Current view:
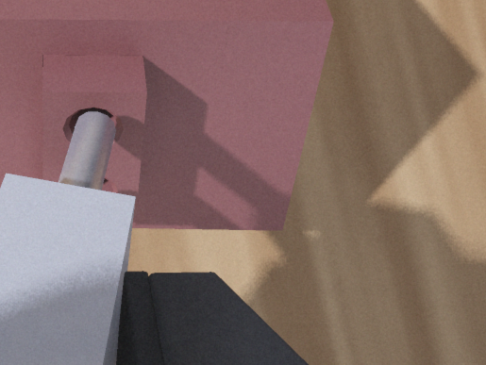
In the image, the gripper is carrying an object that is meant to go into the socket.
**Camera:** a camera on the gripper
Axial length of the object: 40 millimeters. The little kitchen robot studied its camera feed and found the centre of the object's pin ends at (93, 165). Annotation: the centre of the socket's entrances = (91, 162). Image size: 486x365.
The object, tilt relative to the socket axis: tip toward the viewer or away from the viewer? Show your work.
If it were straight, the object would be seen about 48° from end-on
It's seen about 42° from end-on
Its rear end leans 48 - 42 = 6° toward the viewer, so its tip points away from the viewer
Final answer: away

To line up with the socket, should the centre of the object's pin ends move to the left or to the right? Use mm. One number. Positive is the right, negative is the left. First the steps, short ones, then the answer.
Tip at (93, 165), socket at (91, 162)
Gap along the axis ≈ 3.7 mm
Pushed straight in, it lands at (92, 143)
Its miss has a component of 1.2 px to the right
Scale that way ≈ 7.96 px/mm
Offset = 1.2 / 7.96 = 0.2 mm
Final answer: -0.2

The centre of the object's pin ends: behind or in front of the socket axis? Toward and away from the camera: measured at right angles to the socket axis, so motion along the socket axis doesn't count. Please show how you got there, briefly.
Tip at (93, 165), socket at (91, 162)
Gap along the axis ≈ 3.7 mm
Pushed straight in, it lands at (92, 143)
Its miss has a component of 18.6 px toward the viewer
Scale that way ≈ 5.5 px/mm
Offset = 18.6 / 5.5 = 3.4 mm
Final answer: in front

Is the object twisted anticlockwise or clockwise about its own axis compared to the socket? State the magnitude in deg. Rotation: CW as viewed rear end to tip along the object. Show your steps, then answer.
Across its tip, its midline runs from (74, 162) to (111, 169)
Matched to the socket, that would run from (74, 163) to (111, 168)
So it's rolled about 1° clockwise
Final answer: clockwise, 1°
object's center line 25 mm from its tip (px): (49, 332)
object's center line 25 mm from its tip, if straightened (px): (100, 354)
